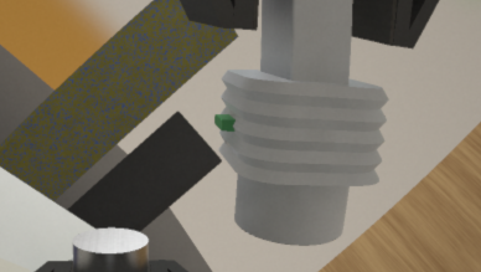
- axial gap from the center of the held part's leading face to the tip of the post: 2 mm
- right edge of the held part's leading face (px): (341, 227)
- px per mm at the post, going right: 6.4
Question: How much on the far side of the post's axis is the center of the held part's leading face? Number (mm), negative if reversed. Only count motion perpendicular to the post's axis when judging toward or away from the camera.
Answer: +8
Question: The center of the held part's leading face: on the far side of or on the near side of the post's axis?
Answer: far side
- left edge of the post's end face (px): (73, 237)
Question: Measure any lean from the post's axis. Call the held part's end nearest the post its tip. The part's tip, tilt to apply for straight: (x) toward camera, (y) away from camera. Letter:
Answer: x
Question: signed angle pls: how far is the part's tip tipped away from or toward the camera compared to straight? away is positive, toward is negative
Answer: +3.8°
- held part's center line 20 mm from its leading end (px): (299, 100)
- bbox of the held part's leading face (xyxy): [234, 205, 342, 246]
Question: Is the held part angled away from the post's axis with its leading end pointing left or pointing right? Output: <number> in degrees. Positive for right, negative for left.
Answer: -0.7
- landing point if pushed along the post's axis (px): (287, 233)
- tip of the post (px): (110, 239)
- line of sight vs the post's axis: 70.8°
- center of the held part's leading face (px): (288, 224)
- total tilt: 3.9°
